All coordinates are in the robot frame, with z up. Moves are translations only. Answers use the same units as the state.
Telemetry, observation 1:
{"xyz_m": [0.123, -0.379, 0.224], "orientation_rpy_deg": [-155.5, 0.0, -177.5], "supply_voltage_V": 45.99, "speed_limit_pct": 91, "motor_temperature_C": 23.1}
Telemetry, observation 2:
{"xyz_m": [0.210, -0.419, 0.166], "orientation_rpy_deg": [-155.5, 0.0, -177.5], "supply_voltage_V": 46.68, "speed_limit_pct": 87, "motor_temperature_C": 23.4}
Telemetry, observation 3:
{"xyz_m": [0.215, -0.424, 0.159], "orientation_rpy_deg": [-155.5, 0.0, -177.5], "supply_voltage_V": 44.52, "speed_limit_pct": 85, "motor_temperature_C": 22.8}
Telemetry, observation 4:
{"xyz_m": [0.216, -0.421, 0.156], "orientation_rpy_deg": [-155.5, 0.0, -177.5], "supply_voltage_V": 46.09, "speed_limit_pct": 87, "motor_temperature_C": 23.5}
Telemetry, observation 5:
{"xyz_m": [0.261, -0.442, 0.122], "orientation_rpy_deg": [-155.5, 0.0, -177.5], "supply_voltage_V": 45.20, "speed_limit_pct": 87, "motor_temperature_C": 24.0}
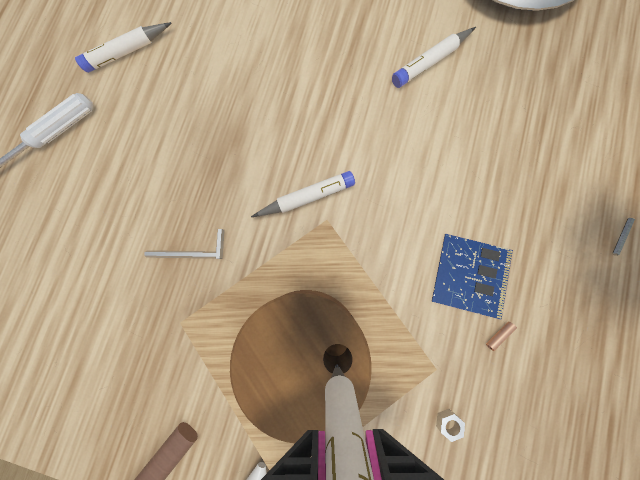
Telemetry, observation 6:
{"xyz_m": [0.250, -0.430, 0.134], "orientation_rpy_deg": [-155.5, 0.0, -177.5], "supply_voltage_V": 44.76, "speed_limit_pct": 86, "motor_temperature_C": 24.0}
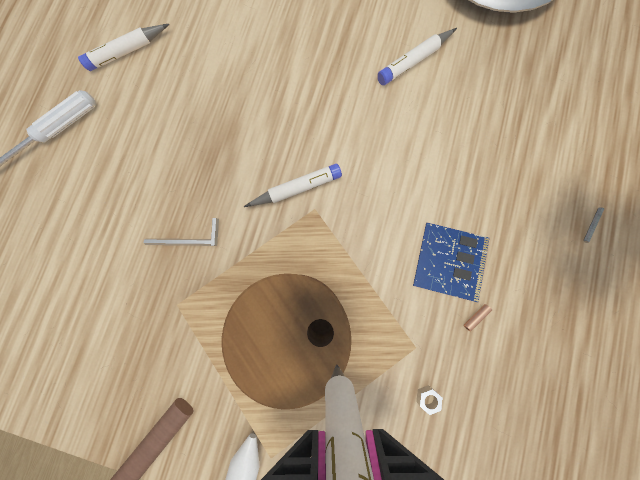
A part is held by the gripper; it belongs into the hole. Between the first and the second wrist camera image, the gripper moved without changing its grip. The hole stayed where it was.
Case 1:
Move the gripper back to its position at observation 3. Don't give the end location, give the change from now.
[-0.035, 0.006, 0.025]
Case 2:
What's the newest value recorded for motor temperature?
24.0 C
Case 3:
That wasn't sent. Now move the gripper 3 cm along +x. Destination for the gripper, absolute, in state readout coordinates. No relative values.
[0.280, -0.430, 0.134]
